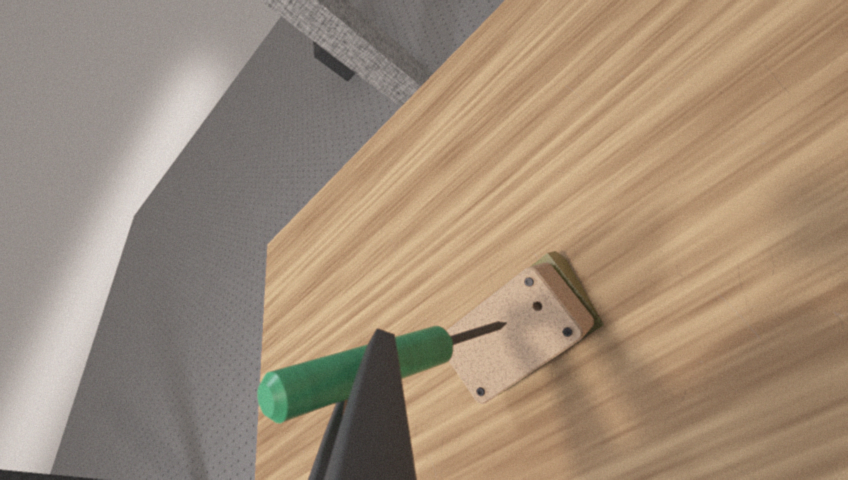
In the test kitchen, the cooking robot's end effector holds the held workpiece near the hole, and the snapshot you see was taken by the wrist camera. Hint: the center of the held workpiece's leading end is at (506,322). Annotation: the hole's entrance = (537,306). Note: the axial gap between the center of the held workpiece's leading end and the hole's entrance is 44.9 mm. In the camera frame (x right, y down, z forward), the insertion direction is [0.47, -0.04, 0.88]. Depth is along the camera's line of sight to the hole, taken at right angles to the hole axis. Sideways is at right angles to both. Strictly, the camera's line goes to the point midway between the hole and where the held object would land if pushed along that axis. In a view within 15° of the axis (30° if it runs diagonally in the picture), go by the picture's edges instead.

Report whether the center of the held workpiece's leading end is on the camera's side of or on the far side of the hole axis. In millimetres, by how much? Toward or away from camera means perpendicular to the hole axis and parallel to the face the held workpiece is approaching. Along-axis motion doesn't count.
Camera's side, 2 mm
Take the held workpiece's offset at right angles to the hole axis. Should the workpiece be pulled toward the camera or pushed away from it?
pushed
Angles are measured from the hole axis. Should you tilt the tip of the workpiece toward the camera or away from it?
away
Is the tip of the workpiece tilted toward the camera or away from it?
toward
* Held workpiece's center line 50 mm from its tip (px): (399,357)
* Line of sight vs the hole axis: 18°
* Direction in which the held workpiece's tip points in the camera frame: [0.70, -0.07, 0.71]
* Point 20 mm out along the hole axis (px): (524,314)
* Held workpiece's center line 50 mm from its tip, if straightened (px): (444,359)
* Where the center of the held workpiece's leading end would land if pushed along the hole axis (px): (540,302)
